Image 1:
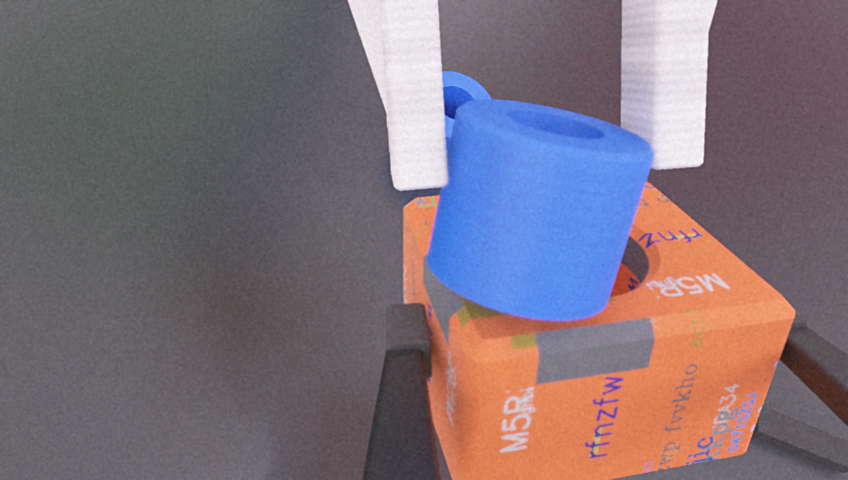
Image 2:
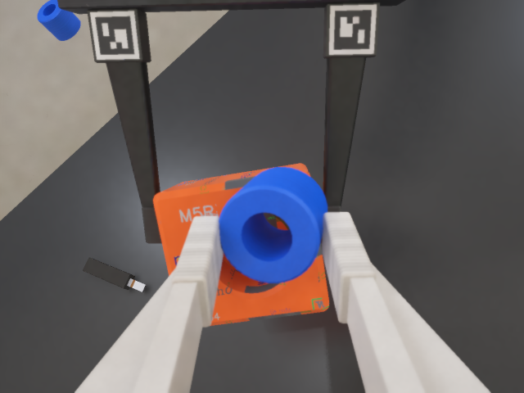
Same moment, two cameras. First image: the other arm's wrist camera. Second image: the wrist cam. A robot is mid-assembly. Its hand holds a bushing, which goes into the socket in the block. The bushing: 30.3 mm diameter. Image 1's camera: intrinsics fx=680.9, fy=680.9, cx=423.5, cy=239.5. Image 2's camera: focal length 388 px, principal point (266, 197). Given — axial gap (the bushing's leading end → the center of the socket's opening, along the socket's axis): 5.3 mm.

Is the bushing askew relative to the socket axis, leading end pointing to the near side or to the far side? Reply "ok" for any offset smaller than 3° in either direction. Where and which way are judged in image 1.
Near side
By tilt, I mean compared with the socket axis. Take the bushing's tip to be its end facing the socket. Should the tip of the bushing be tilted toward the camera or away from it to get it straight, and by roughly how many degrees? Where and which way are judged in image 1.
Away from the camera, 10°
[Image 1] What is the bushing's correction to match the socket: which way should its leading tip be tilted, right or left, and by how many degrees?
Right, 8 degrees
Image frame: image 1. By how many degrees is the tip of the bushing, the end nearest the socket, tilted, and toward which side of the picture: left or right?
8° to the left
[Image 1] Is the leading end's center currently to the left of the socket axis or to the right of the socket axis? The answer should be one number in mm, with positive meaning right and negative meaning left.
-7.3
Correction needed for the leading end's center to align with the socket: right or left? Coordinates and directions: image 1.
Right
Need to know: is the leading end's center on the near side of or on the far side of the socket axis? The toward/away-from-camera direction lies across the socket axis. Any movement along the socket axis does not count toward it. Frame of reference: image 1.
Near side
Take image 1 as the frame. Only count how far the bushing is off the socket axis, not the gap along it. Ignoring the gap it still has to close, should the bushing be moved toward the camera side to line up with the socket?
No
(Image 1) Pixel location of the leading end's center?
(517, 273)
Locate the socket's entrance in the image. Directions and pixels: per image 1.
(562, 244)
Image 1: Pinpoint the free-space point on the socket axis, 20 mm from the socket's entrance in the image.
(575, 148)
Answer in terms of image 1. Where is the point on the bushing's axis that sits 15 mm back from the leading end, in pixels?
(539, 188)
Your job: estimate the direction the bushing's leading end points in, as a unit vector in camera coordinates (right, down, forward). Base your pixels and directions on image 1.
[-0.18, 0.91, 0.38]
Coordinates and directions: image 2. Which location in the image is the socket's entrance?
(249, 253)
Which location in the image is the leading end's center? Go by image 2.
(283, 209)
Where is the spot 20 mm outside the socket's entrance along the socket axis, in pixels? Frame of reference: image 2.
(243, 272)
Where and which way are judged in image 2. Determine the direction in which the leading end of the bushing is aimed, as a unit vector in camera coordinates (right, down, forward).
[0.24, -0.28, 0.93]
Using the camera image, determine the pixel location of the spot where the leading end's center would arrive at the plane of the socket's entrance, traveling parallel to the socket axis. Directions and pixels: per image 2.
(283, 206)
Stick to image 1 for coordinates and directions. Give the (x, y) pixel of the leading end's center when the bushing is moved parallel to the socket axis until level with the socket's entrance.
(514, 299)
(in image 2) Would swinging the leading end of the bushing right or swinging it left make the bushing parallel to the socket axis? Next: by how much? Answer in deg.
10° left
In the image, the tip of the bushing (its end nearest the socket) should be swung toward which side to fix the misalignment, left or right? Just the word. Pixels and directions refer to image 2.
left
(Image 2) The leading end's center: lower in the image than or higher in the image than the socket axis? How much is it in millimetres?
17.7 mm higher
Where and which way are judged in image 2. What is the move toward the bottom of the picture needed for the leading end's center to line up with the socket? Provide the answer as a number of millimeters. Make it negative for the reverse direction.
+17.7
